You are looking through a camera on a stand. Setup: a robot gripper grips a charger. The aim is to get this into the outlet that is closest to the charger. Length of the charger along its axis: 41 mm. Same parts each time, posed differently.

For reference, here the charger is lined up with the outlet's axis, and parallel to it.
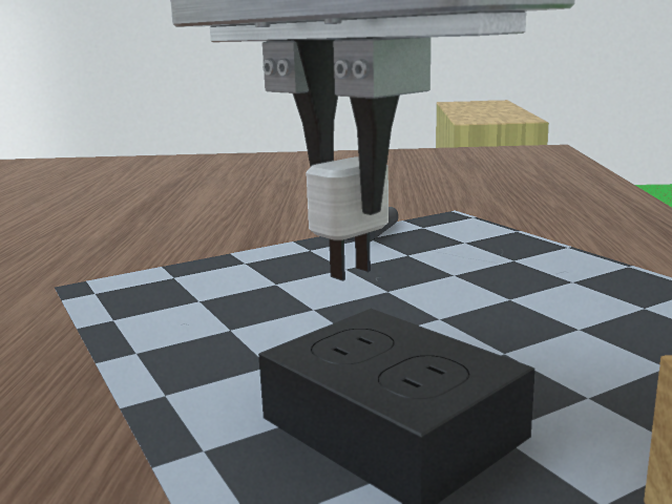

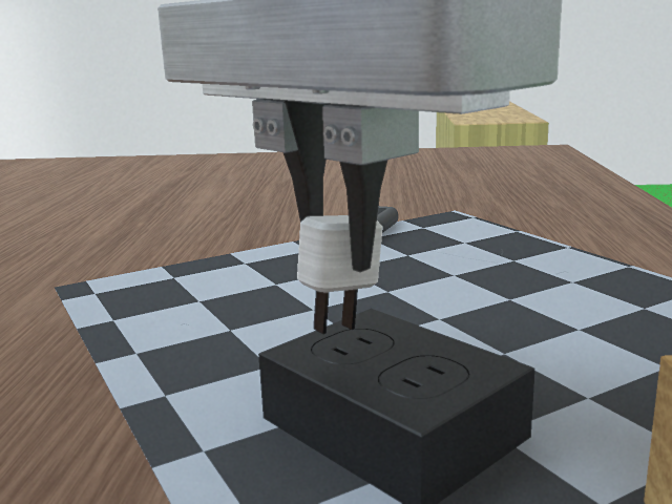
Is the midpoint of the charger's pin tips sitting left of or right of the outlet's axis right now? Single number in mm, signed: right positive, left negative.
-7
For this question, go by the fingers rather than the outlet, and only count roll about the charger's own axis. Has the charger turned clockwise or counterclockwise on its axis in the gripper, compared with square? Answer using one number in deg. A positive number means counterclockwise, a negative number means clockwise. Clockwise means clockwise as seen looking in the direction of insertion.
-7.5
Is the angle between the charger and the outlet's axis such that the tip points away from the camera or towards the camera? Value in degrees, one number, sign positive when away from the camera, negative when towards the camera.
-6.0
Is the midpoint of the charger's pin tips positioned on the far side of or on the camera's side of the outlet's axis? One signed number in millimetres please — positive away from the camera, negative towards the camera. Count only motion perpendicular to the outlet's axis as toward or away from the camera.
-6
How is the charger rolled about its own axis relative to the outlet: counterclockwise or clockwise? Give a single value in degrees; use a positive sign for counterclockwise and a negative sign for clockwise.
-7.5
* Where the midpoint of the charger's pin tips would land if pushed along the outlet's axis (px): (334, 352)

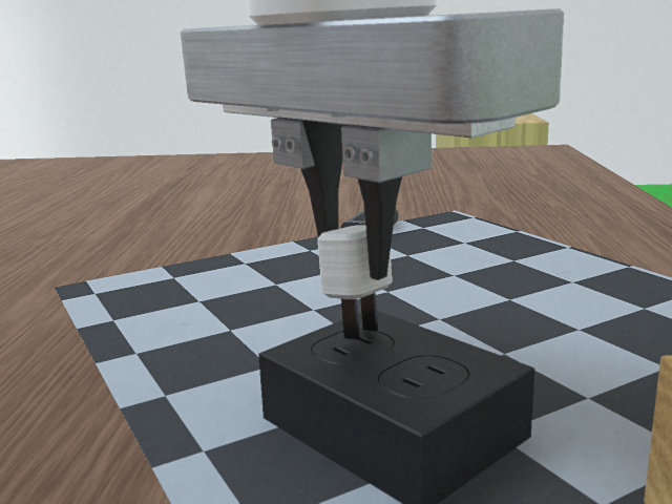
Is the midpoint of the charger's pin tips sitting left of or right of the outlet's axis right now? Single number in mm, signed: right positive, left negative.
3
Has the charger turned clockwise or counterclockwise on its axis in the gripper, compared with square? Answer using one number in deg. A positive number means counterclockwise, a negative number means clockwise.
11.2
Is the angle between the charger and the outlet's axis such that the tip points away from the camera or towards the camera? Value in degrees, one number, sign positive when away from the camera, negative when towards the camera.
-9.0
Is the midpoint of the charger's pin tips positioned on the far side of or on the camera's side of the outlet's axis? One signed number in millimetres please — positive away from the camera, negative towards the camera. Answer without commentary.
7
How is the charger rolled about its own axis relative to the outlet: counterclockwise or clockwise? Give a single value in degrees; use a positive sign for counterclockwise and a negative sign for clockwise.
11.5
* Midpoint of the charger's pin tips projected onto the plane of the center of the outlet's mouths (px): (361, 337)

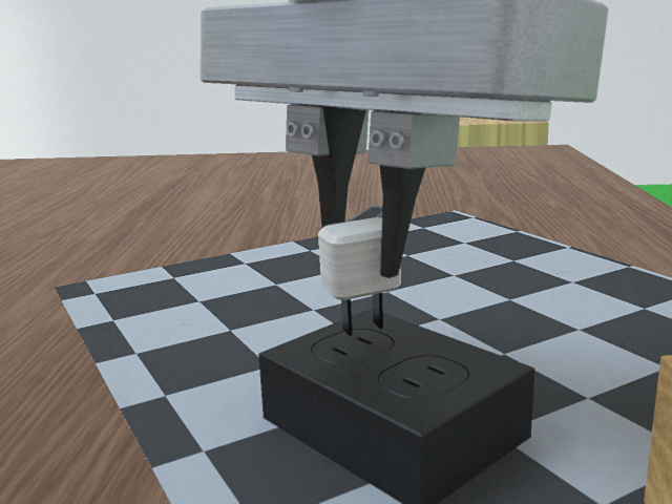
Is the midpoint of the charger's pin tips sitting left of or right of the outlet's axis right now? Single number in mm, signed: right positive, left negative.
4
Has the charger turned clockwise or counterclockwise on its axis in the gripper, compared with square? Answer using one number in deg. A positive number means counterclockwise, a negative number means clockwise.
-24.6
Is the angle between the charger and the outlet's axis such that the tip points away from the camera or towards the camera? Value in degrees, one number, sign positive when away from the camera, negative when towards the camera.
2.4
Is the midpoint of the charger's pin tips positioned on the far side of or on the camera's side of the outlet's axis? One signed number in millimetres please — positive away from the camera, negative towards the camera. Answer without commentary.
4
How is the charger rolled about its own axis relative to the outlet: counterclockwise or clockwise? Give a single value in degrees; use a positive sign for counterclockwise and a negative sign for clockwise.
-21.1
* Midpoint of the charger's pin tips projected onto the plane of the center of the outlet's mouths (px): (363, 341)
